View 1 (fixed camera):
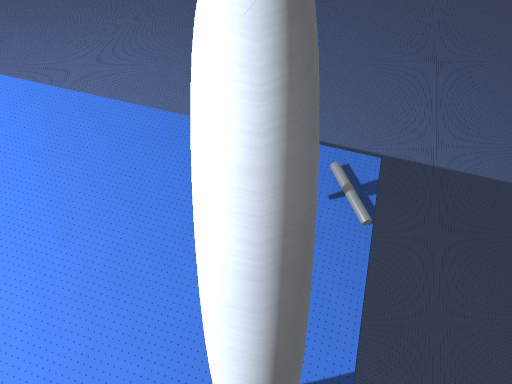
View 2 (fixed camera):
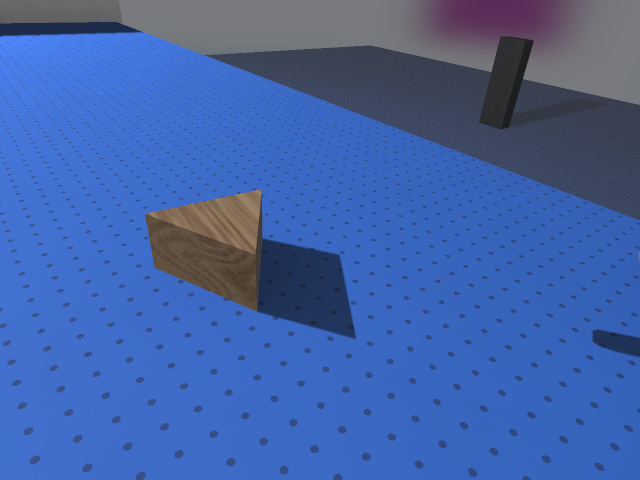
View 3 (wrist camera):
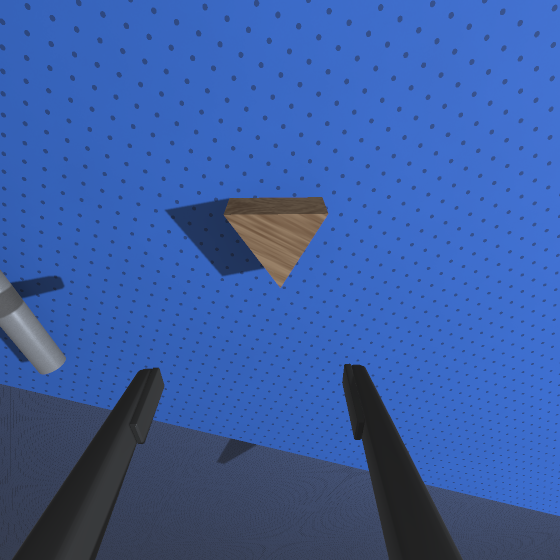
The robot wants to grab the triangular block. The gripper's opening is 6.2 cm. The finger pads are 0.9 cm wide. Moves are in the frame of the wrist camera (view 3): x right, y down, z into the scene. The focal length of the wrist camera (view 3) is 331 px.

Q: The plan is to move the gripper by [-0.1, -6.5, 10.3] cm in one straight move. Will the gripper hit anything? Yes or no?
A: Yes
